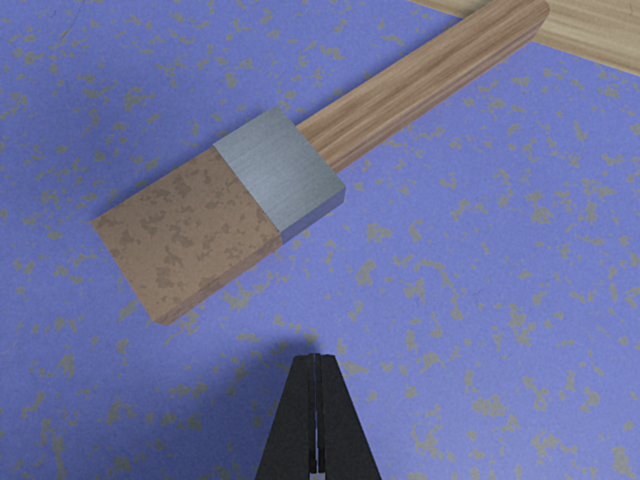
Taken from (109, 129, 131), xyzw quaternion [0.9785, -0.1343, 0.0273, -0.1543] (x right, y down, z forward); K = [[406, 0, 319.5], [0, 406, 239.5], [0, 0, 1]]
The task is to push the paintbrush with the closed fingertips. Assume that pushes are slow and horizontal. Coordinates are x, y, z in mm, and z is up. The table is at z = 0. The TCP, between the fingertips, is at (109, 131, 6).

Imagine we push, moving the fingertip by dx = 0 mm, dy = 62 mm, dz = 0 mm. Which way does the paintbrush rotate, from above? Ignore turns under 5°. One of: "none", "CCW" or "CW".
CW

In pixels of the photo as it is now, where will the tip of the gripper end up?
(266, 179)

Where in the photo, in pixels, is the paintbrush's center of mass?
(320, 147)

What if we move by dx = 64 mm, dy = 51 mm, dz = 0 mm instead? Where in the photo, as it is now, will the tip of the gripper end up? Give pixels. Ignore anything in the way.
(453, 164)

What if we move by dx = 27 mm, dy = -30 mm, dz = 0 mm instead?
(434, 444)
